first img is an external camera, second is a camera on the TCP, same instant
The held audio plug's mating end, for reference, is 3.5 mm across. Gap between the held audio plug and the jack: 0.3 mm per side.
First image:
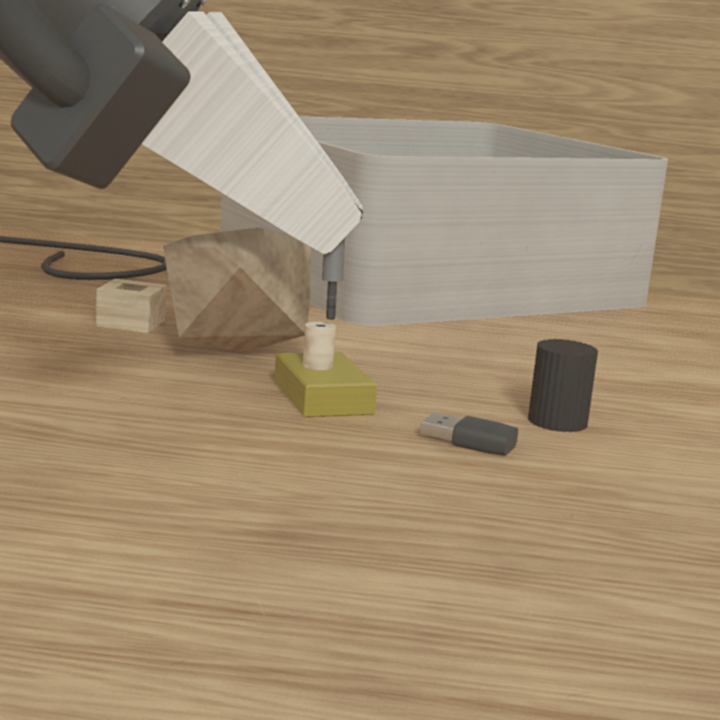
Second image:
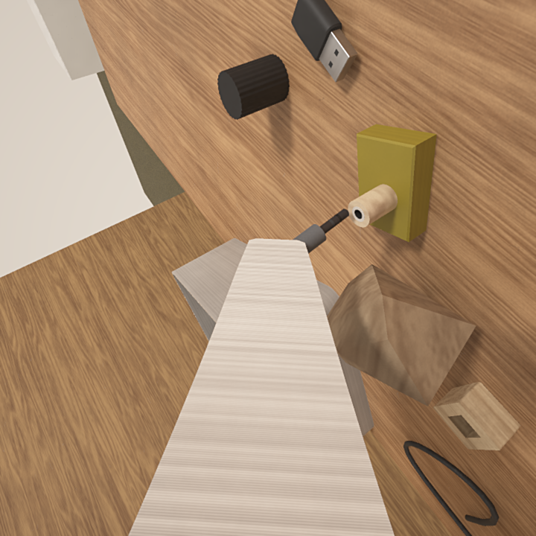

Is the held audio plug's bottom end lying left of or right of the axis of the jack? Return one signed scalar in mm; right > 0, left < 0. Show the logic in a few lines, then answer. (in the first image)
Tip at [330, 319], jack at [320, 325]
Gap along the axis ≈ 2.6 mm
Pushed straight in, it lands at [330, 326]
Its miss has a component of 9.5 px right
Scale that way ≈ 2.77 px/mm
Offset = 9.5 / 2.77 = 3.4 mm
Final answer: +3.4
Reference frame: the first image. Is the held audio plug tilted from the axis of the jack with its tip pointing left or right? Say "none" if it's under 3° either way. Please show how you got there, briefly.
Tip at [330, 319]
20 mm back along its center line: [333, 263]
If it were straight, that would be at [334, 265]
The difference has a component of 1.5 px left
At about 2.81 px/mm, that's 1.5 / 2.81 = 0.5 mm
Its tail end leans asin(0.5 / 20) = 1° that way, so its tip points right
Final answer: none
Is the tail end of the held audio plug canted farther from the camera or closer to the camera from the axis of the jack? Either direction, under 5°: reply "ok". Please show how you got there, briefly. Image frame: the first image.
Tip at [330, 319]
20 mm back along its center line: [333, 263]
If it were straight, that would be at [334, 265]
The difference has a component of 1.7 px farther from the camera
At about 0.58 px/mm, that's 1.7 / 0.58 = 2.9 mm
Its tail end leans asin(2.9 / 20) = 8° that way, so its tip points closer to the camera
Final answer: farther
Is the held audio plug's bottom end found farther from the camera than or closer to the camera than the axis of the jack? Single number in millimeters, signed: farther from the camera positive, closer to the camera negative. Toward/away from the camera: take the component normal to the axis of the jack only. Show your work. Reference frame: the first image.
The first image: tip at [330, 319], jack at [320, 325]
The second image: tip at [346, 211], jack at [358, 214]
Let g be the gap along the axis, d the offset away from the first image's camera, and s the offset to the right in the first image
s ≈ 3.4 mm
In the first image it looks 2.5 mm out along the axis: 0.97 g + 0.25 d = 2.5
In the second image it looks -3.0 mm across the axis (down is positive): 0.5 d - 0.87 s = -3.0
Solving: g = 2.6 mm, d = -0.1 mm
Final answer: -0.1
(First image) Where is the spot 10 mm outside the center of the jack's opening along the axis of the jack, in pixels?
[322, 298]
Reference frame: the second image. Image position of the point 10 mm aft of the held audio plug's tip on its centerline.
[327, 226]
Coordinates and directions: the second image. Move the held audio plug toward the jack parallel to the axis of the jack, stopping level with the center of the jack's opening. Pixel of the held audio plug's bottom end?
[352, 208]
